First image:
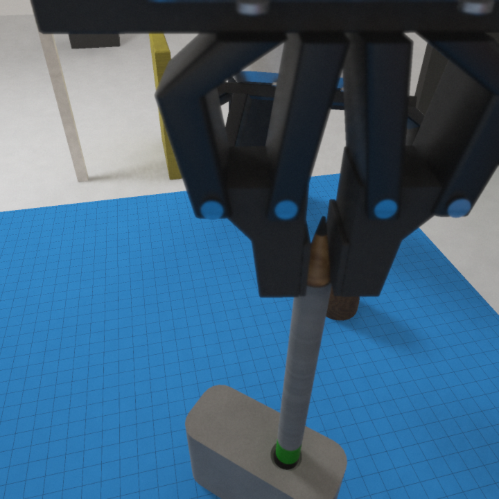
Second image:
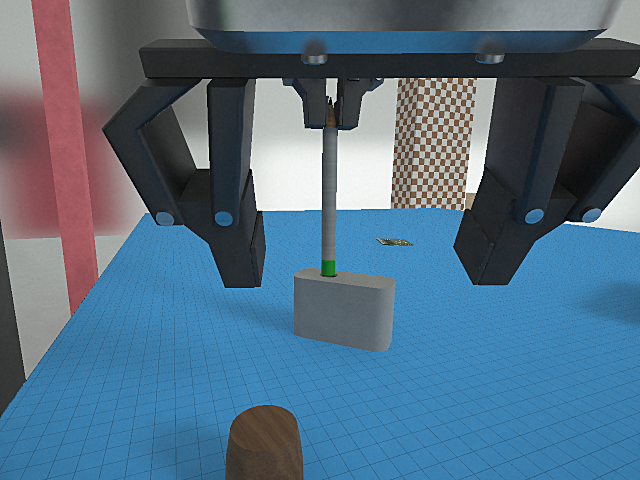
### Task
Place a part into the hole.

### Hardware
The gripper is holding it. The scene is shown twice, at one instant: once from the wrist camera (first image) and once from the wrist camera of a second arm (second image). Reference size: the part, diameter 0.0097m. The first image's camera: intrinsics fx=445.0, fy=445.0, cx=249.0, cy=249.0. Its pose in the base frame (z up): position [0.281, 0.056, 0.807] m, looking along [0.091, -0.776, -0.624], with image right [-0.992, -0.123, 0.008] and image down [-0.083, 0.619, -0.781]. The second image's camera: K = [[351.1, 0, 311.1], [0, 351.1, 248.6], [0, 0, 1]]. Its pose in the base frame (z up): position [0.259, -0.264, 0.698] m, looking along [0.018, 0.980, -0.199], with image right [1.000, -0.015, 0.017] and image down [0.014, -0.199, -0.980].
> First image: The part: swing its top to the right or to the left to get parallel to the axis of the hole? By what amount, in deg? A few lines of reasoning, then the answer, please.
Lower end at [287, 453]
50 mm back along its center line: [299, 377]
If it were straight, that would be at [297, 377]
The difference has a component of 2.1 px to the right
At about 3.08 px/mm, that's 2.1 / 3.08 = 0.7 mm
Its top leans asin(0.7 / 50) = 1° that way, so its lower end points to the left
So: 1 degree left
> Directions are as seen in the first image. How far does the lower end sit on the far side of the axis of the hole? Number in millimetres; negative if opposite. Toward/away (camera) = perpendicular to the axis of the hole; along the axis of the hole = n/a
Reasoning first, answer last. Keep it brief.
The first image: lower end at [287, 453], hole at [286, 455]
The second image: lower end at [328, 275], hole at [328, 274]
Let g be the gap along the axis, d the offset away from the first image's camera, and s the offset to the right in the first image
s ≈ 0.4 mm
In the first image it looks 0.9 mm out along the axis: 0.45 g + 0.89 d = 0.9
In the second image it looks 0.0 mm out along the axis: 0.96 g - 0.27 d = 0.0
Solving: g = 0.2 mm, d = 0.9 mm
So: 0.9
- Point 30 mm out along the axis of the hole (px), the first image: [291, 413]
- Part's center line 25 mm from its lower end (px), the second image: [328, 238]
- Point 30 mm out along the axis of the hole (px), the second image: [330, 231]
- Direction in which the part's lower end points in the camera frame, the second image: [0.00, 0.98, 0.20]
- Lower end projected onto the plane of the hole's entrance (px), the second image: [328, 275]
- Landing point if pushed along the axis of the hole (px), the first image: [287, 453]
